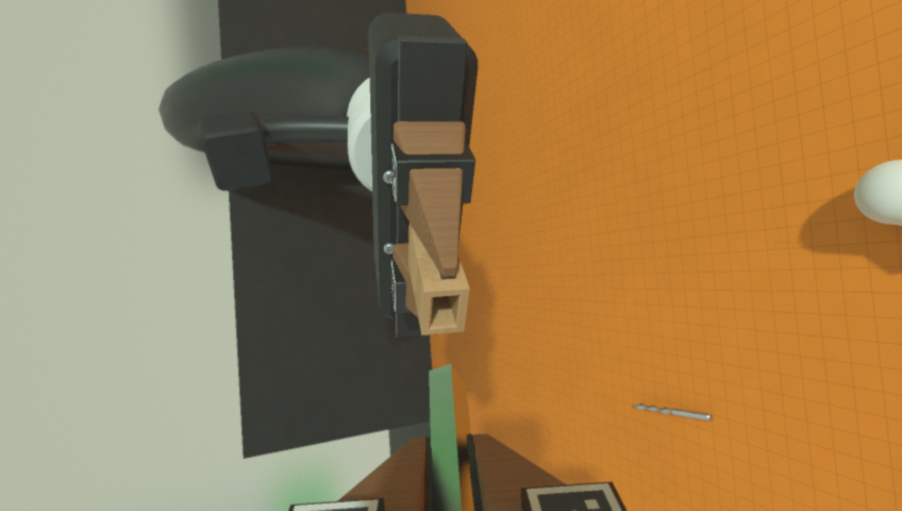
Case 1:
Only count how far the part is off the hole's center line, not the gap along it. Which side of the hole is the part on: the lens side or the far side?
the far side

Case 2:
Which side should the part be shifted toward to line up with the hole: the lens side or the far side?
the lens side

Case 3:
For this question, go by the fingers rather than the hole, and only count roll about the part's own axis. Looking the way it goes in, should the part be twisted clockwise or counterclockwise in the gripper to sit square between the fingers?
It should be twisted clockwise in the gripper.

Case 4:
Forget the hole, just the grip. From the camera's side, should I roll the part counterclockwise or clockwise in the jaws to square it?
clockwise

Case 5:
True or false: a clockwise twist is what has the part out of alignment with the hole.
False

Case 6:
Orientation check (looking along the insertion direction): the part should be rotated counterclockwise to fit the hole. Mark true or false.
False

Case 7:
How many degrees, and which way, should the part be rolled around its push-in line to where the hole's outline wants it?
28° clockwise.

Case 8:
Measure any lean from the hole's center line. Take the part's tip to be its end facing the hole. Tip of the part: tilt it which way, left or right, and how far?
7° to the left

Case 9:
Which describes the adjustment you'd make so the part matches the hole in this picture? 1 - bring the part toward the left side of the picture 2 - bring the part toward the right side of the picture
2

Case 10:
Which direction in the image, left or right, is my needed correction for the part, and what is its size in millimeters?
Right, 4 mm

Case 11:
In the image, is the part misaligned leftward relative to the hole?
Yes
